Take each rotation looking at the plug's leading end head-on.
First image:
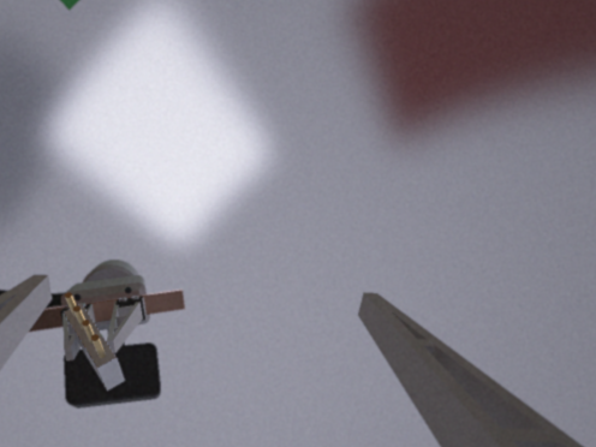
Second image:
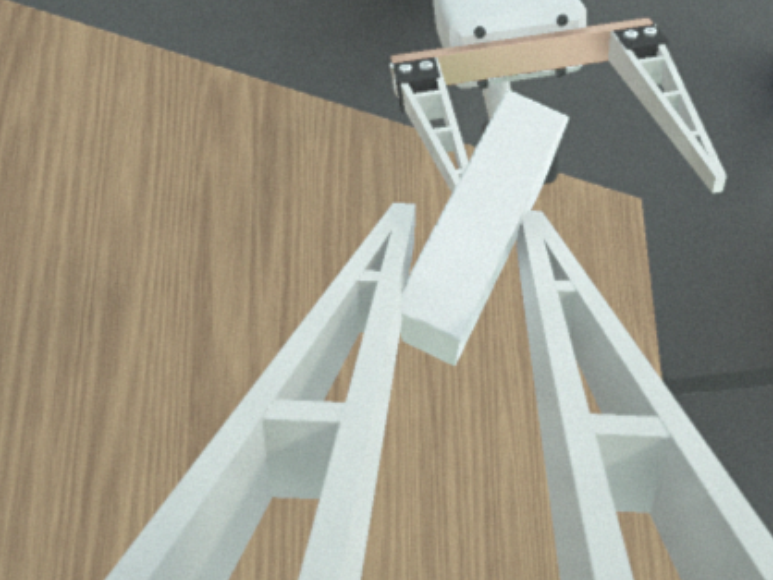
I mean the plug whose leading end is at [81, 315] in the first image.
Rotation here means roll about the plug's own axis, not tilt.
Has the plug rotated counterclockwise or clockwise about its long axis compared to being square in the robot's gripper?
counterclockwise
